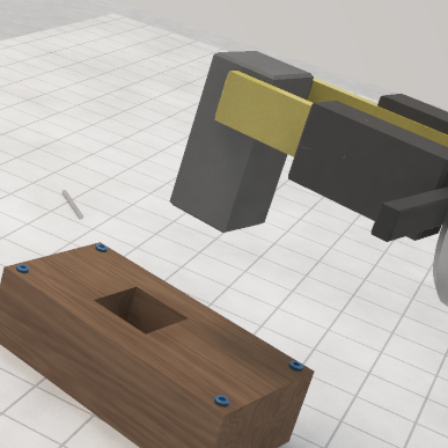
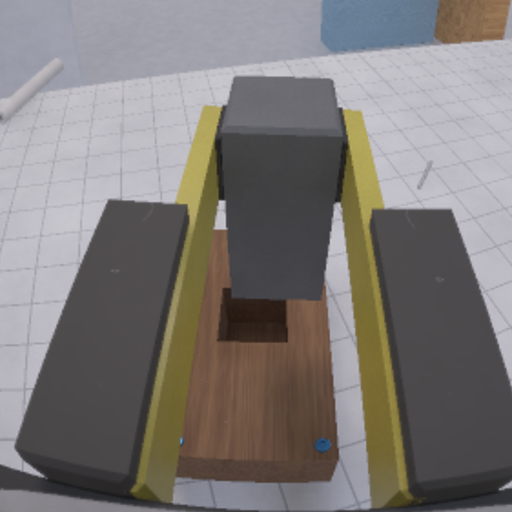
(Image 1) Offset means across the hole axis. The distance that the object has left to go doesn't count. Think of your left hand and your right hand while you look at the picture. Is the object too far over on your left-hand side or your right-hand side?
It's too far over on the right-hand side.
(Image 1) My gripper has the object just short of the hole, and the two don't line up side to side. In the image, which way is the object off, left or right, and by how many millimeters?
Right, 18 mm
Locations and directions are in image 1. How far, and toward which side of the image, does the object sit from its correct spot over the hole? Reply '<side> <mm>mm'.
right 18mm
